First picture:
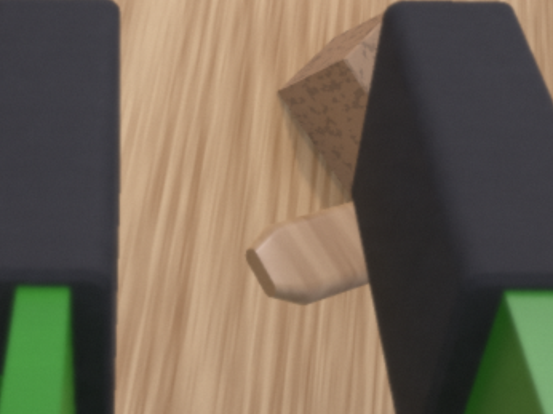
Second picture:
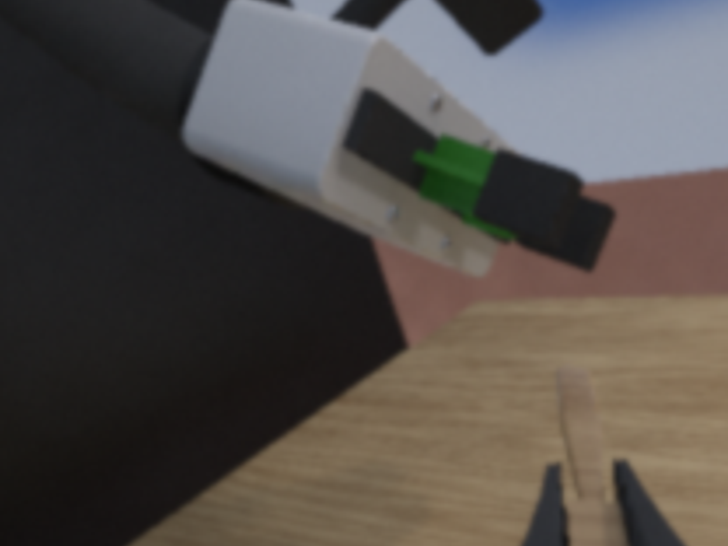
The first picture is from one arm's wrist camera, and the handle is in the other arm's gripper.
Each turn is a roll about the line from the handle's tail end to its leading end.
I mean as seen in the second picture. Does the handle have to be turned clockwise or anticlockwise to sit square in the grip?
Anticlockwise
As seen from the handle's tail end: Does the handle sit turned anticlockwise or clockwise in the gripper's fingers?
Clockwise
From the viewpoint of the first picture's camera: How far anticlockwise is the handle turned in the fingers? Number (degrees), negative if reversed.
8.6
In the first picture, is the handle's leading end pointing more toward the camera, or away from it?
Toward
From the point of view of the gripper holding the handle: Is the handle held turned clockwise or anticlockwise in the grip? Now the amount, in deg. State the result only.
Clockwise, 8.6°
